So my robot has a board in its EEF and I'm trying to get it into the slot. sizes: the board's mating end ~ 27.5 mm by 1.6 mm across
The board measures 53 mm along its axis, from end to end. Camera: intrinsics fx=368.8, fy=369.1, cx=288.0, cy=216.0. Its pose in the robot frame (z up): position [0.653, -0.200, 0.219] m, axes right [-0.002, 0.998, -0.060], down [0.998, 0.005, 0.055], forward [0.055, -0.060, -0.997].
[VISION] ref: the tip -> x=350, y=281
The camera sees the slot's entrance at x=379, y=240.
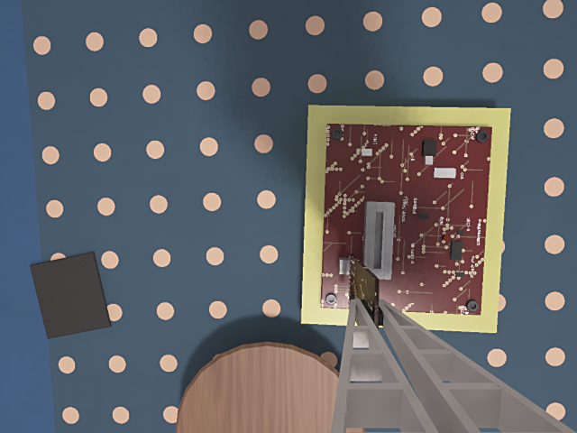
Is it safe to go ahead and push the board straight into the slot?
Not yet. Tilt the board's back end 4° left, pivoting on its tip. Move the board 16 mm right and 19 mm up in the image. Then push it straight in.
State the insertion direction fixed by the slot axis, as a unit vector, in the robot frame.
[0.00, 0.00, -1.00]
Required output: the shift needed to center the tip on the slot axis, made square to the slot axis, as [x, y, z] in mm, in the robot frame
[-18.6, 15.8, 0.0]
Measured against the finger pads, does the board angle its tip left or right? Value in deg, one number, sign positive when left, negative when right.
0
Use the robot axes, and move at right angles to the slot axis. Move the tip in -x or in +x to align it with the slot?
-x
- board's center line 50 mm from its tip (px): x=374, y=315
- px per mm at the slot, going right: 2.0
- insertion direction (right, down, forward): [0.06, -0.06, 1.00]
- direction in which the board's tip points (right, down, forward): [0.00, -0.07, 1.00]
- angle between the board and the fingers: 5°
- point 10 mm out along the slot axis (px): x=382, y=243
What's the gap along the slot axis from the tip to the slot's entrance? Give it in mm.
Can't tell exactly when looking along the axis: about 8 to 29 mm. A look from the side would help.
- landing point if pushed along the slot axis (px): x=348, y=275
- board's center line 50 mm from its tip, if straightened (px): x=365, y=313
